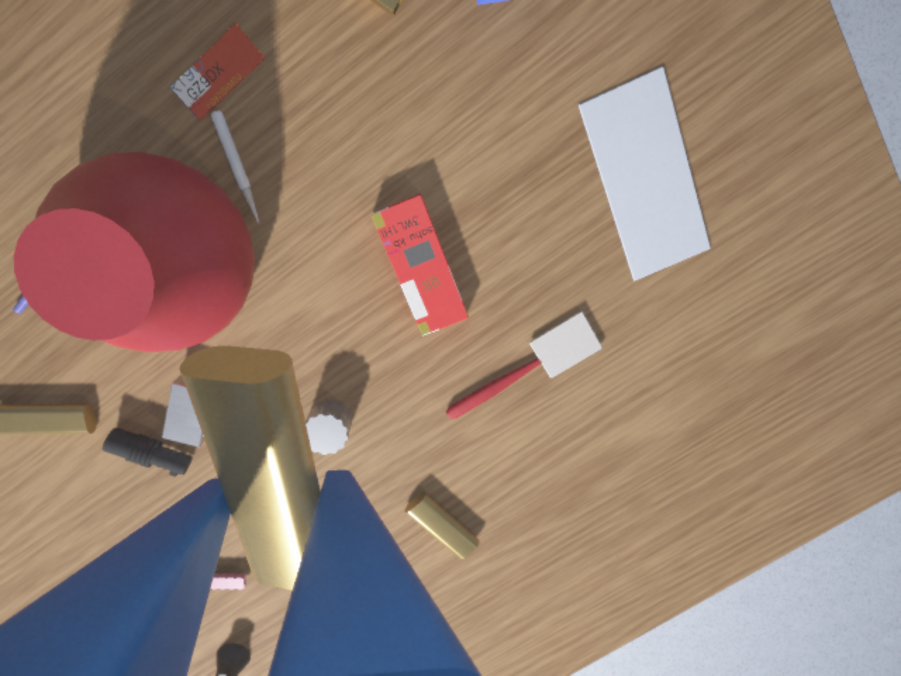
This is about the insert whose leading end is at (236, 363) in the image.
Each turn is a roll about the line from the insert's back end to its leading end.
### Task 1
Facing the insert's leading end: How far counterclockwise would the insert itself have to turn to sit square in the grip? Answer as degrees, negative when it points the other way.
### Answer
16
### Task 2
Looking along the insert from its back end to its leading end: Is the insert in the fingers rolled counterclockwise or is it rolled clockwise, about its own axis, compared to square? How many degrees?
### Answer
Counterclockwise, 16°
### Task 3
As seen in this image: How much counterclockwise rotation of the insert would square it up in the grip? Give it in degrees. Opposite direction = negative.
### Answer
16
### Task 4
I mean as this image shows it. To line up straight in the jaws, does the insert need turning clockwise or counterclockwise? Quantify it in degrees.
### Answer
Counterclockwise, 16°
